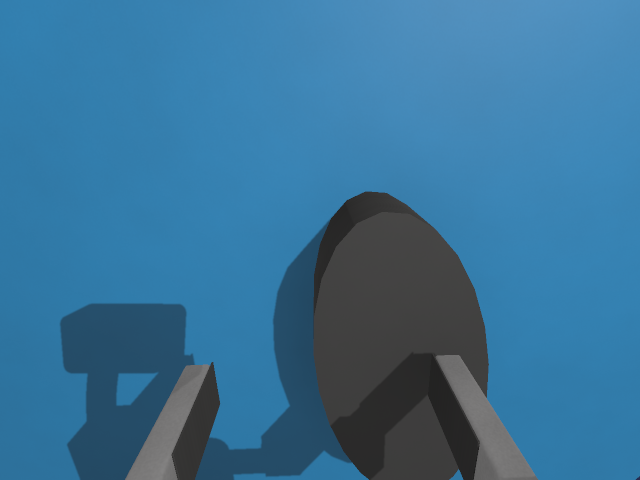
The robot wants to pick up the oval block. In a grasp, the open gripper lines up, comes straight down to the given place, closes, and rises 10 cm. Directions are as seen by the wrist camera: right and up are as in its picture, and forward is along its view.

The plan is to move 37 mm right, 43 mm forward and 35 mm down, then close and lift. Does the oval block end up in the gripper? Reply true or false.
true

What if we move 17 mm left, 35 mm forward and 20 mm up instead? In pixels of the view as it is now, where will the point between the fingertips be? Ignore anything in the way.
(289, 311)

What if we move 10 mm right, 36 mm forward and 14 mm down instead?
(341, 376)

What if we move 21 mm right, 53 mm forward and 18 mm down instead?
(359, 371)

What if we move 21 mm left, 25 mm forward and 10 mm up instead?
(280, 337)

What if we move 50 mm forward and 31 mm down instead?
(322, 396)
